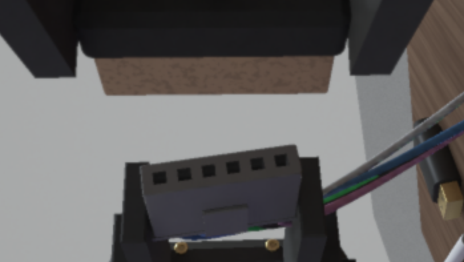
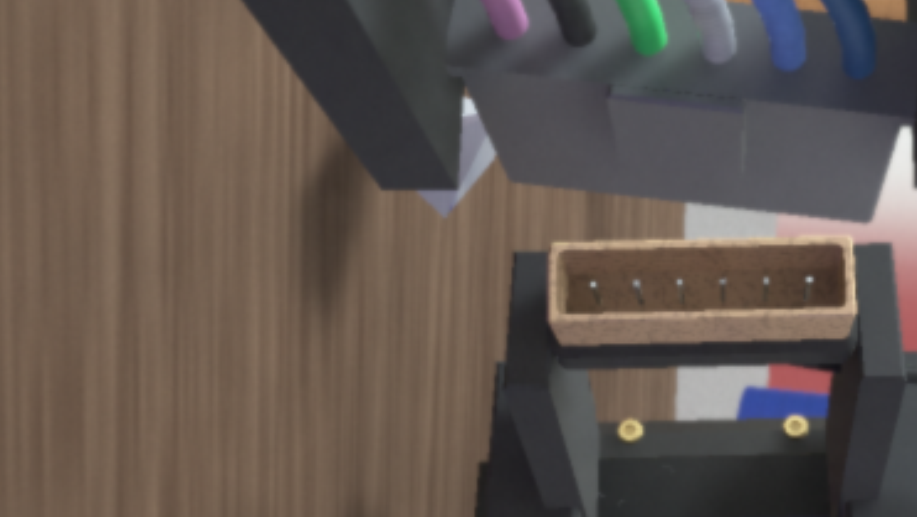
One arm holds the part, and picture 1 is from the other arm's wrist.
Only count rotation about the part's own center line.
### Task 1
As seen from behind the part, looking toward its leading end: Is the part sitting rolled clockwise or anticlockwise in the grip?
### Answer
Clockwise

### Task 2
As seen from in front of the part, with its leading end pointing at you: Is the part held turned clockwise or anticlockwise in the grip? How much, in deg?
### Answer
Anticlockwise, 7.2°
